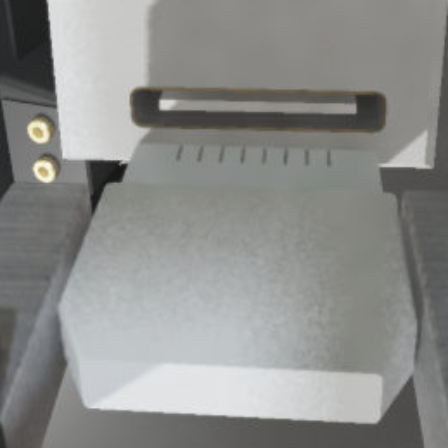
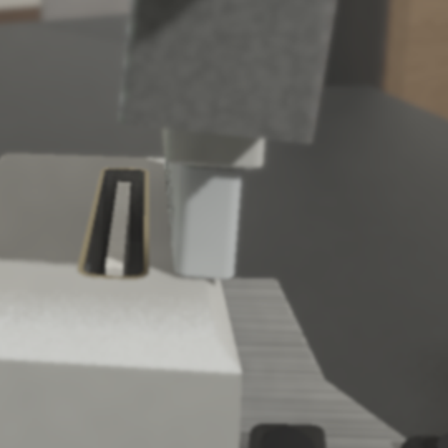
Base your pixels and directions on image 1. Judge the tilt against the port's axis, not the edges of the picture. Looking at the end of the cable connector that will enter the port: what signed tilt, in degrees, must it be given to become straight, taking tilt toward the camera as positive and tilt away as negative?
-2°

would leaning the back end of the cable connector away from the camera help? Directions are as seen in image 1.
no

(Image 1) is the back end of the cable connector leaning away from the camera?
yes

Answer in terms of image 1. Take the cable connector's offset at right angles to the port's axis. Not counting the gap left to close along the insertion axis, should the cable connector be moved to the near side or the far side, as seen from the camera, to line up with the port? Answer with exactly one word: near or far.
near

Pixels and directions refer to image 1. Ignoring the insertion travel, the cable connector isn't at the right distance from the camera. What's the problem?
It's too far from the camera.
